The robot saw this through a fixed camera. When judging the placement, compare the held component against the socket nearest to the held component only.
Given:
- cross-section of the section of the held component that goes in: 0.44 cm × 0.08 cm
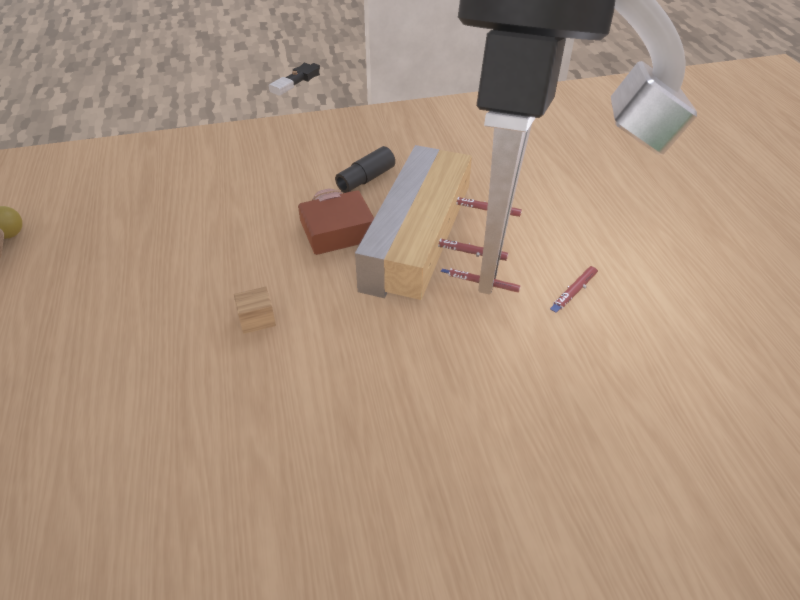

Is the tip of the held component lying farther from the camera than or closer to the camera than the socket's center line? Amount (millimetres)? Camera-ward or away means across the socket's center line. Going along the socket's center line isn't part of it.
Can't tell exactly from this view: probably between 1.0 mm farther and 14.0 mm farther. I'd look again from closer, or from another side.
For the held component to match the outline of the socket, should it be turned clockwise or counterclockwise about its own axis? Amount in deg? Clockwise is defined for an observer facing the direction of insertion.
Unclear from this view: somewhere between 2° clockwise and 58° counterclockwise. I'd look again from closer, or from another side.
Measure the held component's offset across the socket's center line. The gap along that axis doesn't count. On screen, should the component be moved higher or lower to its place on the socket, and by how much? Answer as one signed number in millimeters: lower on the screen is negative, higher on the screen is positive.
+0.9 mm
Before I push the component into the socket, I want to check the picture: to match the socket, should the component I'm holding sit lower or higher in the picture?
higher
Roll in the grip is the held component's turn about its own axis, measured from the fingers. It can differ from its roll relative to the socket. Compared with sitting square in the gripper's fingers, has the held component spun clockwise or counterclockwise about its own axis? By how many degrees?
Hard to tell from this view: probably between 53° clockwise and 7° counterclockwise. I'd look again from closer, or from another side.
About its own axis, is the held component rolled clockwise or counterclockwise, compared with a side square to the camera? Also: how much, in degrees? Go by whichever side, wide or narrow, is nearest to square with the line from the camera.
Unclear from this view: somewhere between 27° clockwise and 33° counterclockwise. I'd look again from closer, or from another side.
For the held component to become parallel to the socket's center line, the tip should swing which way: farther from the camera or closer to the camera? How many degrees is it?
0°
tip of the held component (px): x=441, y=270
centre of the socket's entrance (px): x=429, y=265
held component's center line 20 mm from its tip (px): x=475, y=278
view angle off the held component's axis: 80°
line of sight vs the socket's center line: 80°
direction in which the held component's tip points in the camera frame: [-0.94, -0.24, 0.22]
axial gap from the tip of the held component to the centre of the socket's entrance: 6.3 mm
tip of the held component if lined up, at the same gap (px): x=440, y=268
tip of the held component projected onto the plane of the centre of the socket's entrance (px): x=430, y=267
